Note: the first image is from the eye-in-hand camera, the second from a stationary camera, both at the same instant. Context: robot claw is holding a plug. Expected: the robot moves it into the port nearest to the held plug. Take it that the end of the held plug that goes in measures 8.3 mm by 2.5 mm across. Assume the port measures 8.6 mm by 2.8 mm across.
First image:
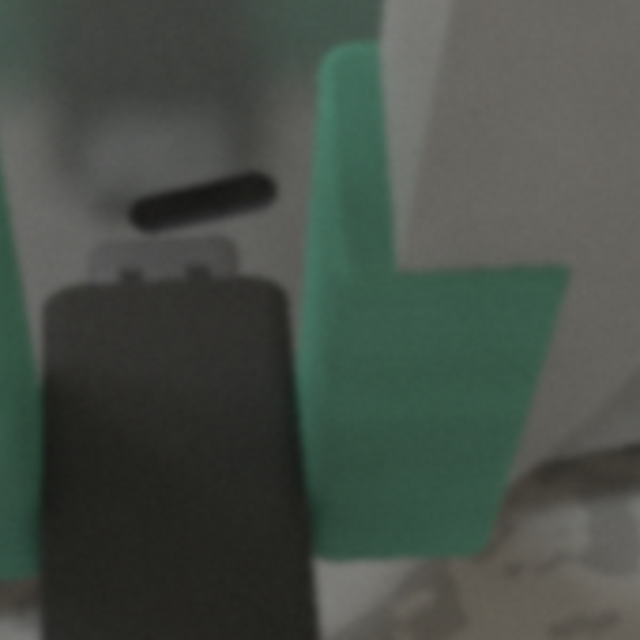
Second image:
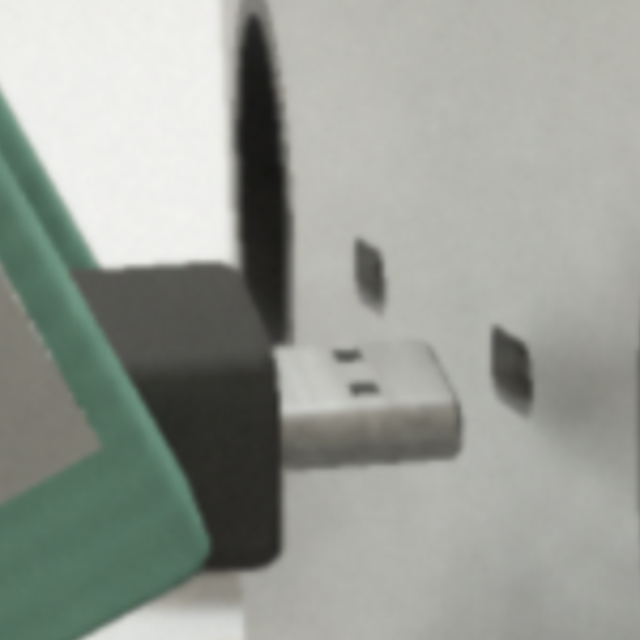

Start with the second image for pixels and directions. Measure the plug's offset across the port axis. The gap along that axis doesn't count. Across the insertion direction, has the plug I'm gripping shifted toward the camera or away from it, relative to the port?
It has shifted away from the camera.
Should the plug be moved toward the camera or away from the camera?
toward the camera
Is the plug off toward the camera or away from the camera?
away from the camera
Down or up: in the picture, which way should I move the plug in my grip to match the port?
up
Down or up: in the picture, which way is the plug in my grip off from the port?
down
